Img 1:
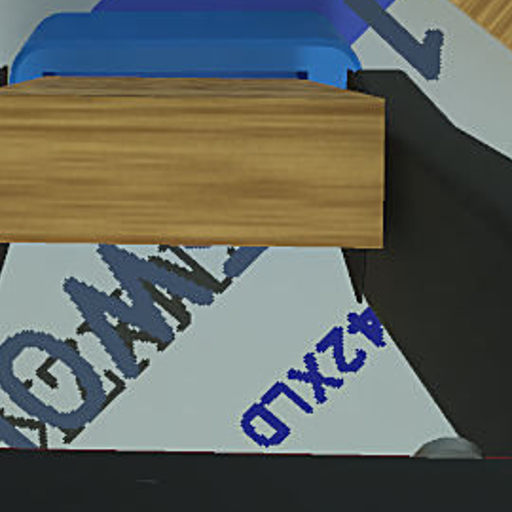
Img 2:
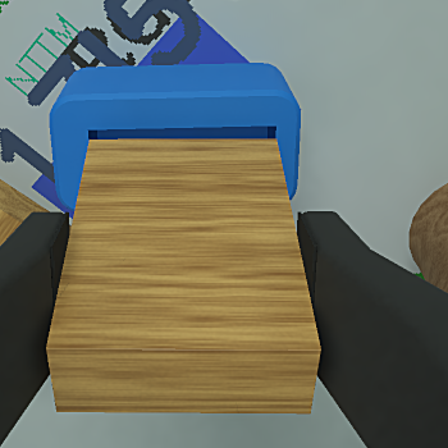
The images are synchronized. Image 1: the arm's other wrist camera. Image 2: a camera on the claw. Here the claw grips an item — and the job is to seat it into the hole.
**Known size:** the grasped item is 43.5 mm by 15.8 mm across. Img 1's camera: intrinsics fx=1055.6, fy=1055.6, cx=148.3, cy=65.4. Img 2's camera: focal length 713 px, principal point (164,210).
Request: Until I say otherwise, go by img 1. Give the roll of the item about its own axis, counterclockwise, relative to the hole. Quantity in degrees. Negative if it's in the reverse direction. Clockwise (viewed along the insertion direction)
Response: -1
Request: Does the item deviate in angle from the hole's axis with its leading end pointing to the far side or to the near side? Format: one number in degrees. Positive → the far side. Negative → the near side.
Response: +12
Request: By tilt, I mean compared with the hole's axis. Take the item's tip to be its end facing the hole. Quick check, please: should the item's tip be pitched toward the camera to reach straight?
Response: Yes
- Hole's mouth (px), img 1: (175,120)
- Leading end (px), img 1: (175,124)
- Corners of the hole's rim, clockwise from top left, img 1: (43,72), (308,70), (306,167), (46,168)
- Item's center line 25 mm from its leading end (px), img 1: (175,137)
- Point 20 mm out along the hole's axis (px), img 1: (175,156)
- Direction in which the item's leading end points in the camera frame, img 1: [0.02, -0.02, 1.00]
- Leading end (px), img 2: (182,167)
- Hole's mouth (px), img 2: (182,161)
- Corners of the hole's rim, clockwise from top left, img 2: (87,130), (276,125), (273,192), (93,195)
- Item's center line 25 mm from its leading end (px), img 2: (182,231)
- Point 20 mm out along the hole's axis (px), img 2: (182,193)
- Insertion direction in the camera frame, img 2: [0.02, -0.41, 0.91]
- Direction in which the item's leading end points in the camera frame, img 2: [0.02, -0.59, 0.81]
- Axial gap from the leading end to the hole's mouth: 3 mm
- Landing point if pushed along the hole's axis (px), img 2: (182,162)
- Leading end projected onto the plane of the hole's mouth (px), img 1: (175,119)
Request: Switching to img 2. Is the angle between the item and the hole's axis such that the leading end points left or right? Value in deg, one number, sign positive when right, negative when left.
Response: 0
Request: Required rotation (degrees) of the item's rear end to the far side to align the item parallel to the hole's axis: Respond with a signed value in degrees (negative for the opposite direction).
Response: -12
